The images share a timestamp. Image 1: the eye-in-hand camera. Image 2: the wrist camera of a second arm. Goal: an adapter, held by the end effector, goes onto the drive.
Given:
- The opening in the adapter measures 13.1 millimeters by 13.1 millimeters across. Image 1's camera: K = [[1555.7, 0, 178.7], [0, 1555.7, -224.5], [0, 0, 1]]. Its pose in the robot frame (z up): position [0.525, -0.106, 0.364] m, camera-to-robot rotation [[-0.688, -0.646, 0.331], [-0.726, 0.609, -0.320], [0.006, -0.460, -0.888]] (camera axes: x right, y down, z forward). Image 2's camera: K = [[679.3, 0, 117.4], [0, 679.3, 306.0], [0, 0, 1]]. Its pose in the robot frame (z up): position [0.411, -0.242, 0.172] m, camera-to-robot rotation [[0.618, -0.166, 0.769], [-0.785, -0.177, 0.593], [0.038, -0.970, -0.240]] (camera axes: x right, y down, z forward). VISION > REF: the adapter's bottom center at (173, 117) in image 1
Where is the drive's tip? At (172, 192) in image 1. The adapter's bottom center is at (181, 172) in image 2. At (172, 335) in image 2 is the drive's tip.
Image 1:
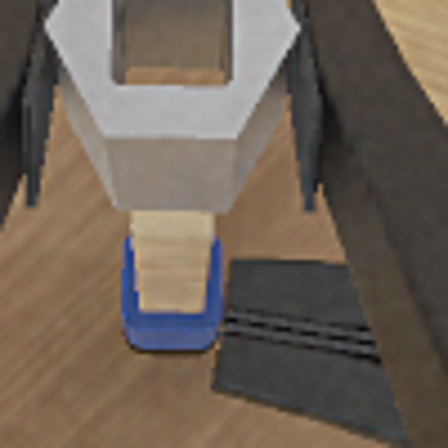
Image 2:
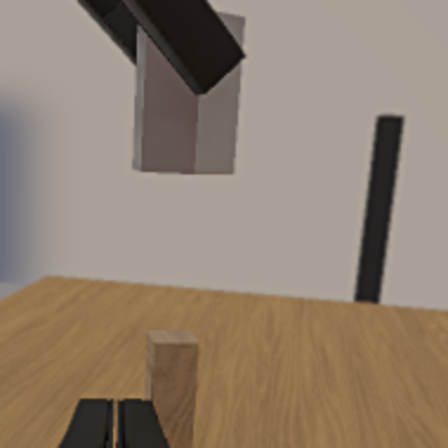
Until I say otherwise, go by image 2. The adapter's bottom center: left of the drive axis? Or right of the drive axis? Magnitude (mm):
left, 0.2 mm
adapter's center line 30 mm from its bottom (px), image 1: (172, 47)
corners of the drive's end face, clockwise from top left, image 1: (133, 151), (213, 152), (213, 235), (130, 233)
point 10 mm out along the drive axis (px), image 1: (172, 177)
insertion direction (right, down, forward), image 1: [-0.01, 0.46, 0.89]
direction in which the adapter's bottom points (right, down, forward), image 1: [0.00, 0.46, 0.89]
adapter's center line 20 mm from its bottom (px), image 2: (186, 92)
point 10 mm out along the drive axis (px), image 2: (174, 300)
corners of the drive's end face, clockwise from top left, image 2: (146, 329), (189, 329), (200, 342), (154, 342)
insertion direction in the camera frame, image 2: [-0.04, 0.97, 0.24]
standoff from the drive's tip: 44.7 mm
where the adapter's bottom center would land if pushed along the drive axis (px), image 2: (172, 336)
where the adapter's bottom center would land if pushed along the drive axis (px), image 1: (173, 193)
